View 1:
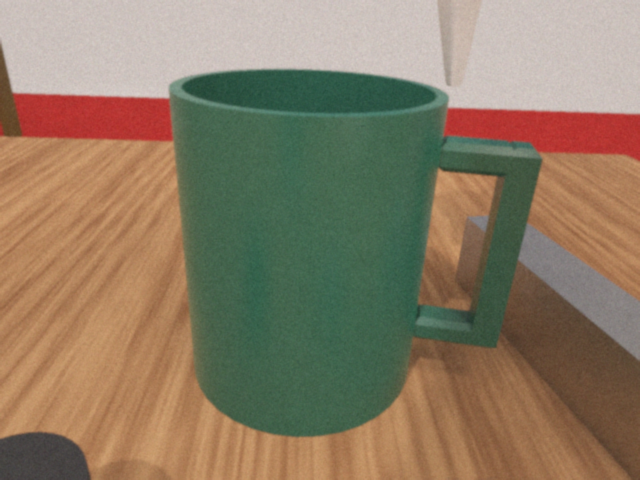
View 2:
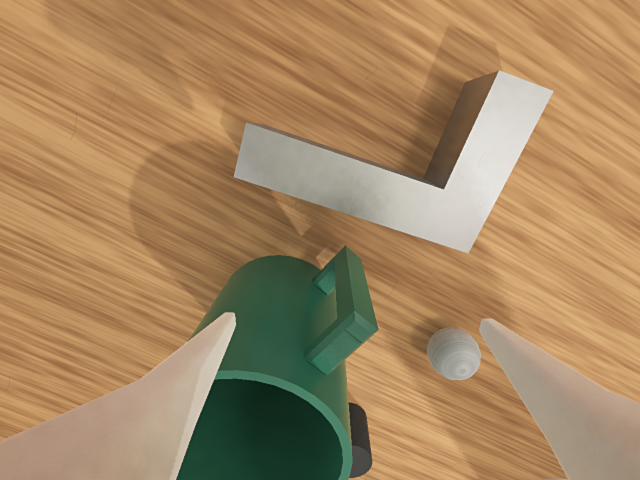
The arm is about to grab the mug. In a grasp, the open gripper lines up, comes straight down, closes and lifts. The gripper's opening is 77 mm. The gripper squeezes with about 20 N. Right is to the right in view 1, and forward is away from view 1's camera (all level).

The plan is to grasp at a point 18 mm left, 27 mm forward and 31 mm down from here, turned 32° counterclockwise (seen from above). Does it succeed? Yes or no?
No
